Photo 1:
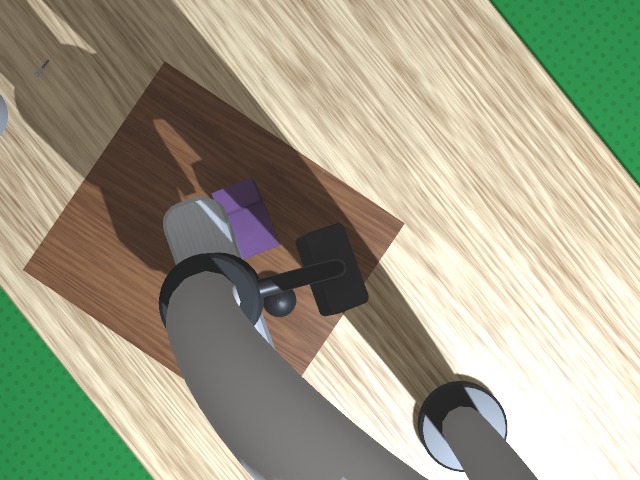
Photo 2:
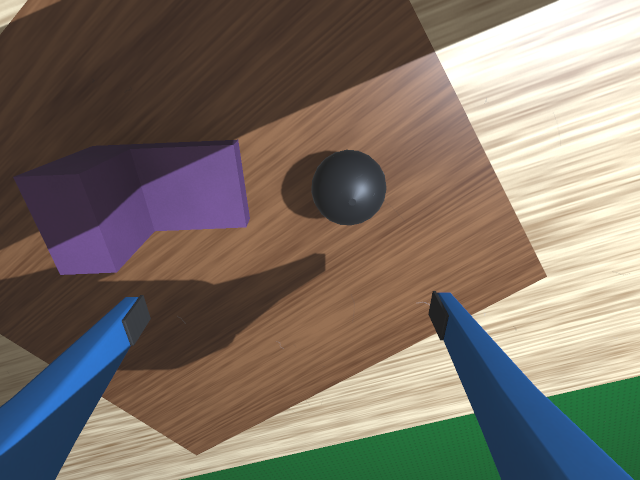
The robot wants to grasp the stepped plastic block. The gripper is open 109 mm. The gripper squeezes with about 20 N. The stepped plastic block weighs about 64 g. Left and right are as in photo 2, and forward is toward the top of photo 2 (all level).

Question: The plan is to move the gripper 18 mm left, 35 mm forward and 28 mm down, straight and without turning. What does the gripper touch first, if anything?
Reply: The stepped plastic block

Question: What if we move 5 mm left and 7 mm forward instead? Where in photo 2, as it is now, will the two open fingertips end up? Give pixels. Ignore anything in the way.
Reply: (131, 292) and (420, 288)

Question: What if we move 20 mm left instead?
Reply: (94, 307) and (378, 303)

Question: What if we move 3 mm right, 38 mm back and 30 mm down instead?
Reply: (197, 327) and (407, 324)
